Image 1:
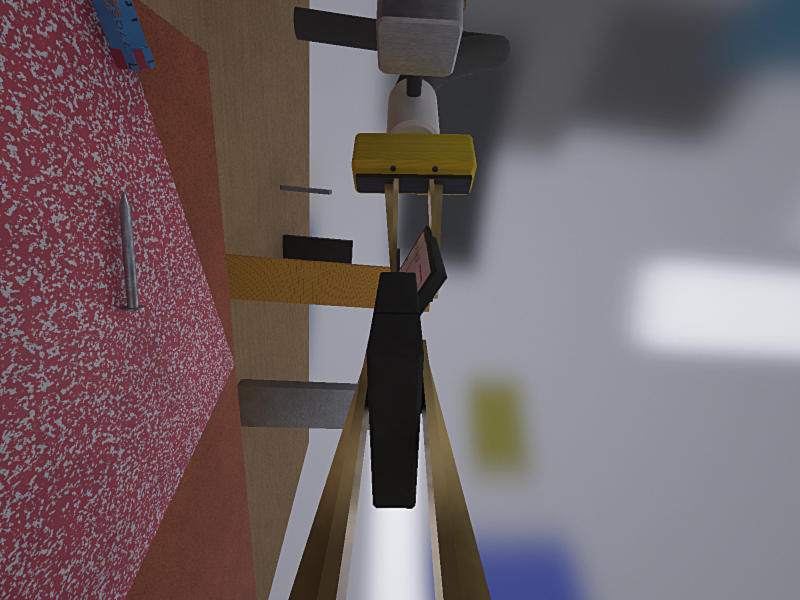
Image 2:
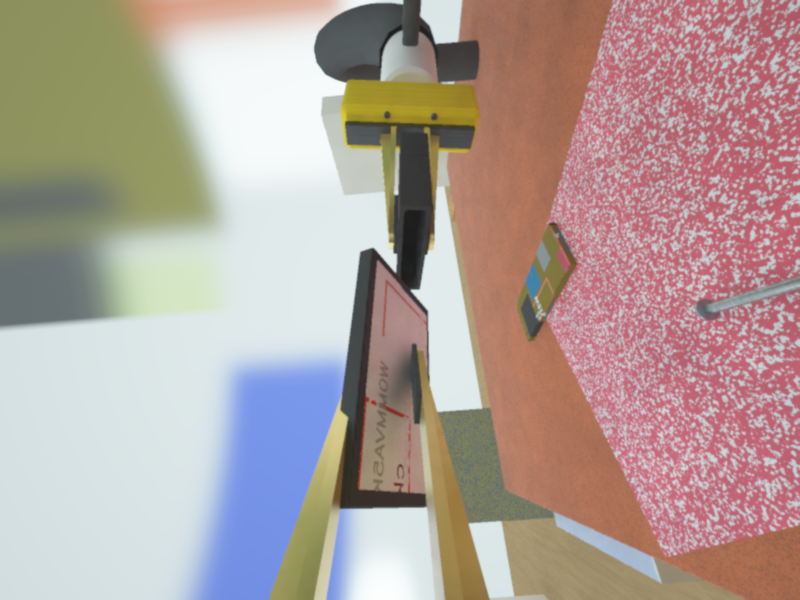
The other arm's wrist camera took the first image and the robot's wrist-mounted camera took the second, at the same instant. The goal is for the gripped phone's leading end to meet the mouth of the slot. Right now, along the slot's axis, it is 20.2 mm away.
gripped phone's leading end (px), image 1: [410, 319]
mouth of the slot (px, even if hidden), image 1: [397, 339]
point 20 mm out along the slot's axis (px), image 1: [397, 319]
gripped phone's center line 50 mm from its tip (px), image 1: [410, 283]
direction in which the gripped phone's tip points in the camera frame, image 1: [-0.03, 0.45, -0.89]
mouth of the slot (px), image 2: [411, 255]
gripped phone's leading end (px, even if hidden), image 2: [398, 284]
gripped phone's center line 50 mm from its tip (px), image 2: [395, 377]
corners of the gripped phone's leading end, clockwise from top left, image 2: [360, 251], [373, 247], [427, 310], [417, 312]
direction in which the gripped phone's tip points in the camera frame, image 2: [0.03, -0.85, 0.53]
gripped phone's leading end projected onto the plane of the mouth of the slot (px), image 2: [398, 254]
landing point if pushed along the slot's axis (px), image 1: [411, 339]

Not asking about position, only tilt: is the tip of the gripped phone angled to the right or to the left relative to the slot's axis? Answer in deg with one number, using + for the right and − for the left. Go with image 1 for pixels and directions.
-1

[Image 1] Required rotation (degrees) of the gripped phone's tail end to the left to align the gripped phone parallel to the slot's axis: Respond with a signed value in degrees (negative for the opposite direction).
1

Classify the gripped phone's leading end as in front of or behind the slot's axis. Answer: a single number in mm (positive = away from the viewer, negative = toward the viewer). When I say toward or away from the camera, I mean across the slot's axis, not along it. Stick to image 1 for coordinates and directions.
0.2

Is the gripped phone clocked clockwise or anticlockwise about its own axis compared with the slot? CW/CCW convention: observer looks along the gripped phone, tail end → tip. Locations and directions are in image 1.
anticlockwise

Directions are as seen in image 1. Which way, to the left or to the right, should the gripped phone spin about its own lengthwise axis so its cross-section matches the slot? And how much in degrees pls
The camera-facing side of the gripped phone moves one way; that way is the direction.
left, 29°

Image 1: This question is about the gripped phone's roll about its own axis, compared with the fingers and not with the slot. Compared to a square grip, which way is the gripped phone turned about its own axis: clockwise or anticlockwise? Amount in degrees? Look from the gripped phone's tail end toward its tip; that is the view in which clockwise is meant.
anticlockwise, 29°

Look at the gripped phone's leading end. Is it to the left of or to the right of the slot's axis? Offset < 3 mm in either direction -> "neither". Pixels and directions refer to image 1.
right

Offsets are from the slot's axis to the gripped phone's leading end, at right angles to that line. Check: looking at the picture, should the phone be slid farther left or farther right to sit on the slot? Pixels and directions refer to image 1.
Farther left

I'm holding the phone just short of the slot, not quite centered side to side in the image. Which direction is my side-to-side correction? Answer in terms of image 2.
Rightward.

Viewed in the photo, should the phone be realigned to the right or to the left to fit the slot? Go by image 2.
Right

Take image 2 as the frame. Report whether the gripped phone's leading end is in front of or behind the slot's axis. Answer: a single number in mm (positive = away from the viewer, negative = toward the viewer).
-0.3
